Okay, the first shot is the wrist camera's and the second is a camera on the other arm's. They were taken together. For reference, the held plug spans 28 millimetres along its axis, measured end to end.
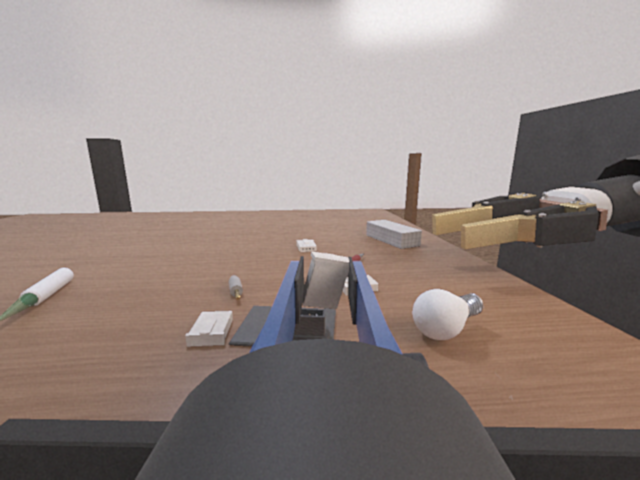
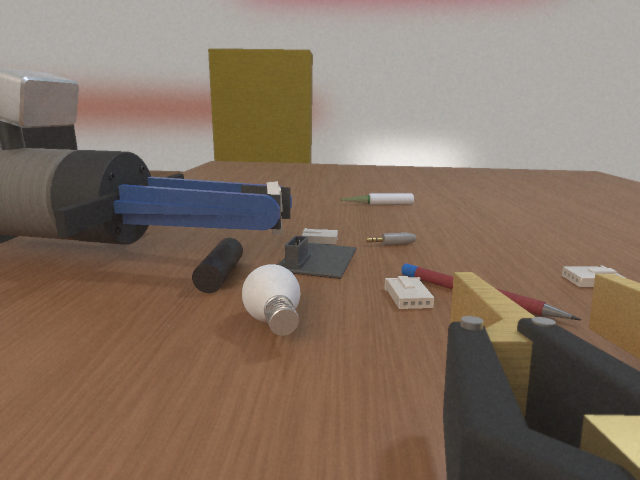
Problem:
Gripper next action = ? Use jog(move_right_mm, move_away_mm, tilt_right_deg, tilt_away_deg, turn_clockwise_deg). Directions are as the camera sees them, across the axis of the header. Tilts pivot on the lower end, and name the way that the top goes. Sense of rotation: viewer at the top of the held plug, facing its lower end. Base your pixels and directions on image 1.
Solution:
jog(-7.1, 12.3, -15, 1, 22)

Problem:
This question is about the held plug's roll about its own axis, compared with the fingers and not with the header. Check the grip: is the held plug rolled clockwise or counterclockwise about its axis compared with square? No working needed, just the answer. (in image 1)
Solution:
Counterclockwise

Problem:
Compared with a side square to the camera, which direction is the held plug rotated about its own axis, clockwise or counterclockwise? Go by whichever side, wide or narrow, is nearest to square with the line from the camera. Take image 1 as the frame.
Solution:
Counterclockwise

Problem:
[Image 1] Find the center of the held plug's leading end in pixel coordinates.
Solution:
[318, 304]

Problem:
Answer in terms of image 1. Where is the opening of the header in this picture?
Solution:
[306, 312]

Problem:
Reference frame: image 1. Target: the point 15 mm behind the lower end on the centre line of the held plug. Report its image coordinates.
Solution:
[326, 279]

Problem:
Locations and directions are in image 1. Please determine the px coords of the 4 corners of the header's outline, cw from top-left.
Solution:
[290, 308], [323, 309], [322, 316], [287, 314]

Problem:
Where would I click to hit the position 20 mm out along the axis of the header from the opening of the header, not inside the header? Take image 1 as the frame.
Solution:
[305, 280]

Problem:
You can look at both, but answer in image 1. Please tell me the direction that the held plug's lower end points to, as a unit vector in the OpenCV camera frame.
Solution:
[-0.26, 0.93, 0.25]

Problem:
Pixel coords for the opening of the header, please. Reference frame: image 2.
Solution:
[296, 240]

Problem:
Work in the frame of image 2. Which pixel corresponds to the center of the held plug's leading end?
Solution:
[276, 227]

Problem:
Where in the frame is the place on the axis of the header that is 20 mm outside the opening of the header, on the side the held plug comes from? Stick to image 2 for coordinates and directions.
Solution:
[296, 212]

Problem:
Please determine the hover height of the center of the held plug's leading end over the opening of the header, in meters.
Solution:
0.011

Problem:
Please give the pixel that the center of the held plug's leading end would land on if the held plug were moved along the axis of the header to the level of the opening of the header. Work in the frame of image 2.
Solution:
[276, 242]

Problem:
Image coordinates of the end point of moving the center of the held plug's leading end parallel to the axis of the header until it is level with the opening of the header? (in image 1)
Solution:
[318, 322]
